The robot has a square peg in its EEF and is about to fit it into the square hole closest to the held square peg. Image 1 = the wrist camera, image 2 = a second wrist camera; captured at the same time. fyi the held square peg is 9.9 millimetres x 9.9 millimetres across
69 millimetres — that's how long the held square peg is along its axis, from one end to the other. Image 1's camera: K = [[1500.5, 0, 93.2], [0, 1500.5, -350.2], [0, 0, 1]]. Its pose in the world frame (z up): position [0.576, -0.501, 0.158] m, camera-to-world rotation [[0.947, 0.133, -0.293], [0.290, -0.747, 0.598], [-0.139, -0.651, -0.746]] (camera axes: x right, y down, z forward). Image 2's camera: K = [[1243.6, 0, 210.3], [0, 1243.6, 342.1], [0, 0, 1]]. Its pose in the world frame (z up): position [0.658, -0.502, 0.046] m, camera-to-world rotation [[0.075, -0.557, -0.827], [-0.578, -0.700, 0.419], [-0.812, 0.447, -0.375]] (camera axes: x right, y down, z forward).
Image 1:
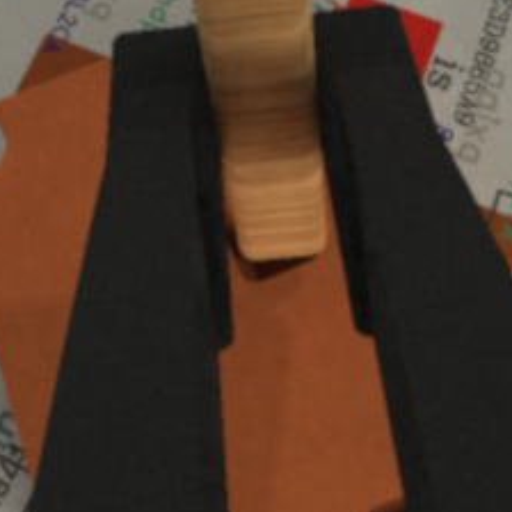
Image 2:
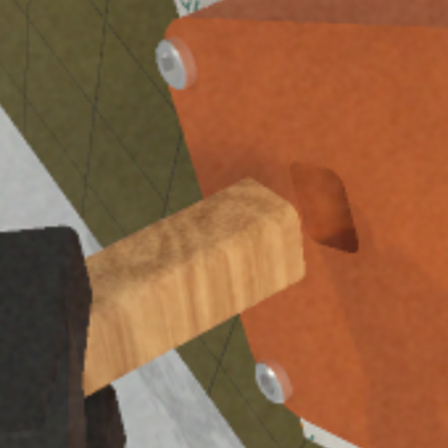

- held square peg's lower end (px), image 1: (278,213)
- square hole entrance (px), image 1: (268,230)
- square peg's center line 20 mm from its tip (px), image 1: (269,142)
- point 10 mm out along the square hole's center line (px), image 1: (264,198)
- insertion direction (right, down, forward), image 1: [0.14, 0.65, 0.75]
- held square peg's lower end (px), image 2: (274,228)
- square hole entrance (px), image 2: (323,207)
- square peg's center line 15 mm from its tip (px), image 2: (158,288)
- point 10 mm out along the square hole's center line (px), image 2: (251,244)
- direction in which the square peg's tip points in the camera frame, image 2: [0.81, -0.45, 0.37]
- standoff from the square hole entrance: 7.6 mm
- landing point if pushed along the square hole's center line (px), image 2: (328,200)
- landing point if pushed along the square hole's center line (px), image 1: (281,236)
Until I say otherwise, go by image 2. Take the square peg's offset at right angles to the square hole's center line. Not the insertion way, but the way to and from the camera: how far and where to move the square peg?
1.6 mm farther from the camera
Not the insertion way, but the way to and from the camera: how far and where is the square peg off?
1.6 mm too close to the camera
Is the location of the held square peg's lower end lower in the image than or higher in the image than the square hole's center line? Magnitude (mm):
0.5 mm higher
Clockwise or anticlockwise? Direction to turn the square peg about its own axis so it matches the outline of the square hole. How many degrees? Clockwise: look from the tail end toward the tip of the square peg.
17° anticlockwise
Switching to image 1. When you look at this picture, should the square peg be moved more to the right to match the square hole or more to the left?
left
